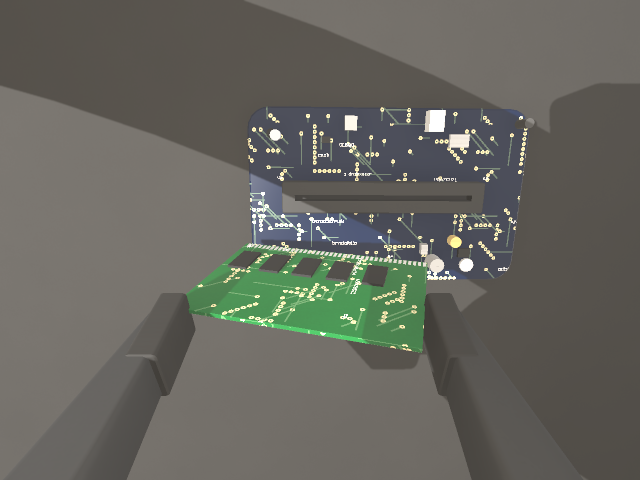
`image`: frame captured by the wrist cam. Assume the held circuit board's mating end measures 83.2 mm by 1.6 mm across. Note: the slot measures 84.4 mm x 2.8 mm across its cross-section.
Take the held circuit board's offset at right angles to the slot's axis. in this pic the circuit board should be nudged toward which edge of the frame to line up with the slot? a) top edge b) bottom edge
a

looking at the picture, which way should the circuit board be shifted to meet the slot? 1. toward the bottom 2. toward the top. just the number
2

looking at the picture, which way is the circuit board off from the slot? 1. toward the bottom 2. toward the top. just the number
1

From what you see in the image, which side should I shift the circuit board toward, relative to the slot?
The right

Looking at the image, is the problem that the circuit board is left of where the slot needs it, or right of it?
It's left of it.

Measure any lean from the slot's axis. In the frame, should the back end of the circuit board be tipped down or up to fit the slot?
up

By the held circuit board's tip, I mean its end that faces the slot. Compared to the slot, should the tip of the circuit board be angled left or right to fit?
Left.

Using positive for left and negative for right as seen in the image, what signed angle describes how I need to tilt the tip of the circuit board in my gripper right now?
18°

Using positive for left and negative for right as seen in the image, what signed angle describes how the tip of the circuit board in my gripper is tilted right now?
-18°
